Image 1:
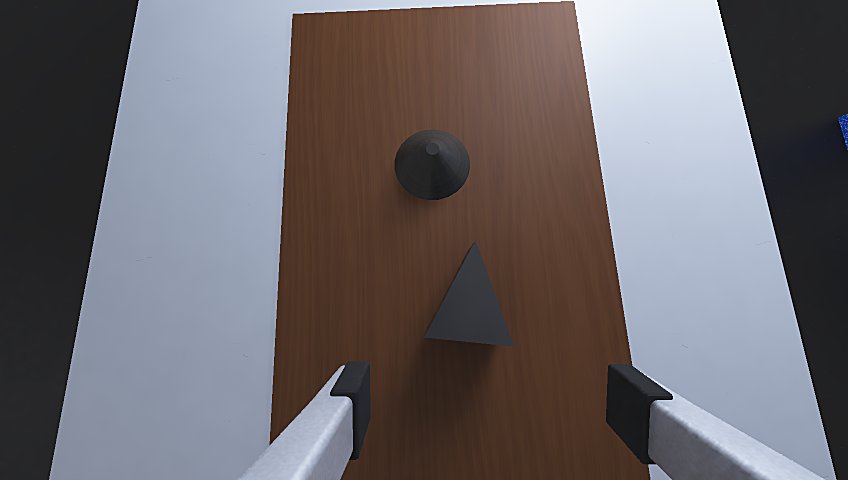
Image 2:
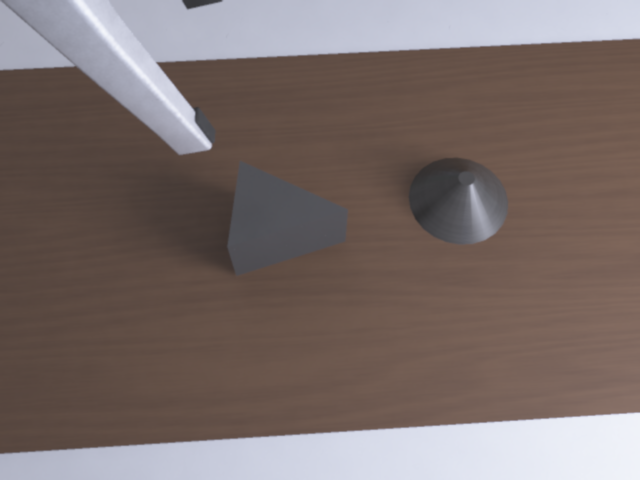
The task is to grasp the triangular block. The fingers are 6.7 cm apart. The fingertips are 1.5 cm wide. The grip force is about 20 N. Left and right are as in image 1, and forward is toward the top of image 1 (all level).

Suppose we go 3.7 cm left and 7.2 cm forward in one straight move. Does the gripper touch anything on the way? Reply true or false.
false
